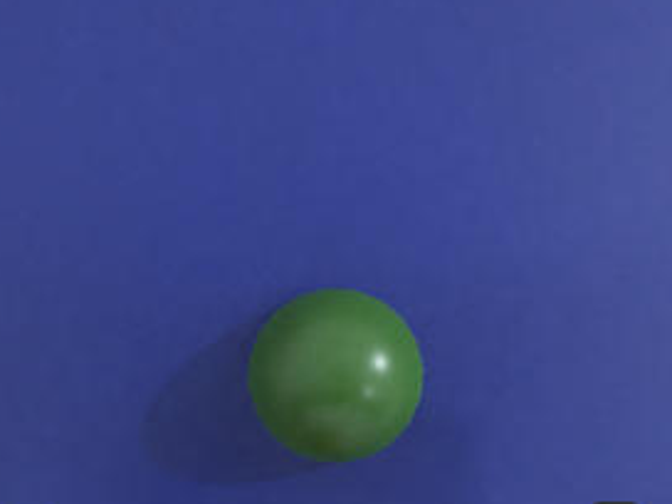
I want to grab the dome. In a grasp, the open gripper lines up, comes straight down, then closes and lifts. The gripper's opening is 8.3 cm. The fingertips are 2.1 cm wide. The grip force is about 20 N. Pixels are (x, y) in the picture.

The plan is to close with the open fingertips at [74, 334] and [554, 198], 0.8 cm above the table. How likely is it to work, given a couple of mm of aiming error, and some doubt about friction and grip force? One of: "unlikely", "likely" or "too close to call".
unlikely
